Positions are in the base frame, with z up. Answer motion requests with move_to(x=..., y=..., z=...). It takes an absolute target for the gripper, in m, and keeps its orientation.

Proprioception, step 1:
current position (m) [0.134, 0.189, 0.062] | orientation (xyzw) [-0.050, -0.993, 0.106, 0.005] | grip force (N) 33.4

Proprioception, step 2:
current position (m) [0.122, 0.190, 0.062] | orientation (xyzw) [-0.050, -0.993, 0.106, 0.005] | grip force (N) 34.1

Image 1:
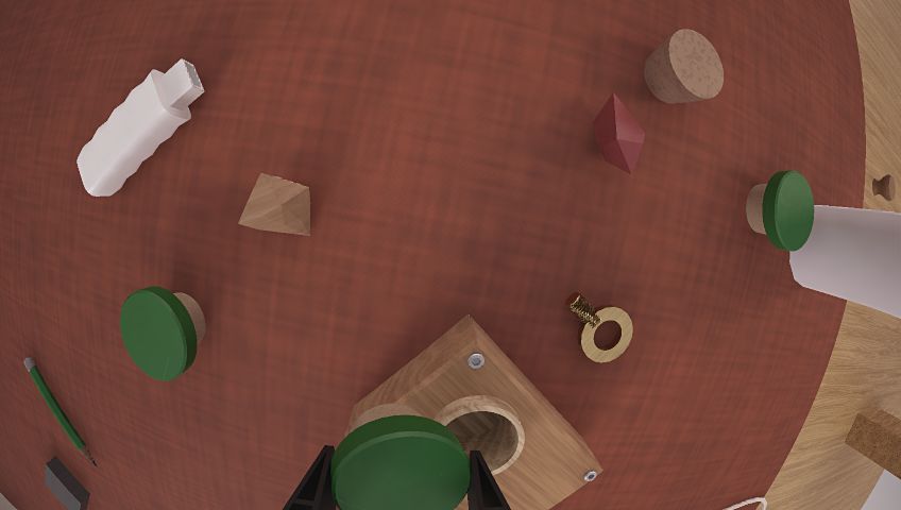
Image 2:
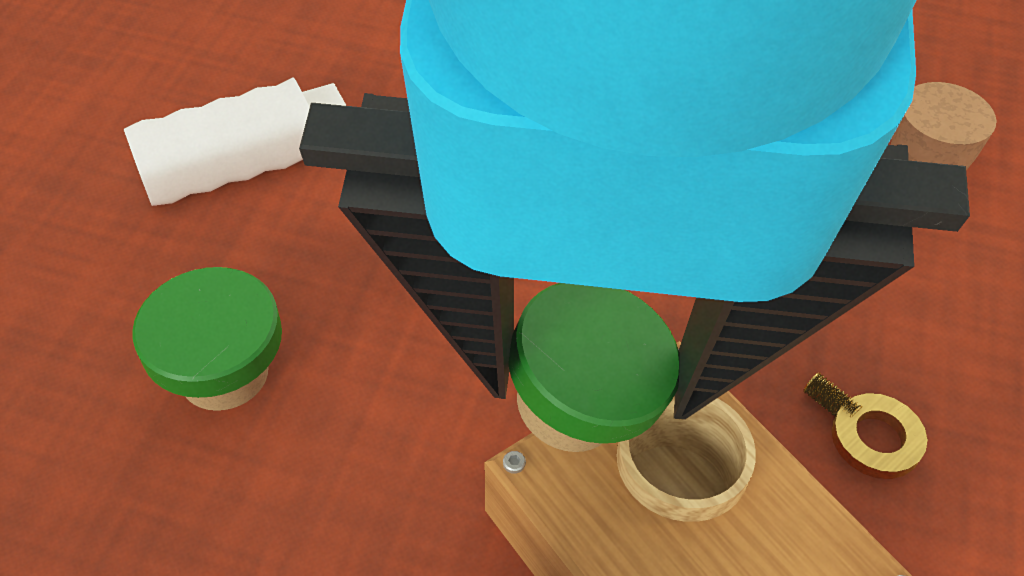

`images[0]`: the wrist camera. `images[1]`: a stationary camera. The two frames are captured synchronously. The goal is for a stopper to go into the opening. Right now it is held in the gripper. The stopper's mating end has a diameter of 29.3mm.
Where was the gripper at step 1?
[0.134, 0.189, 0.062]

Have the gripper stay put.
move_to(x=0.122, y=0.190, z=0.062)
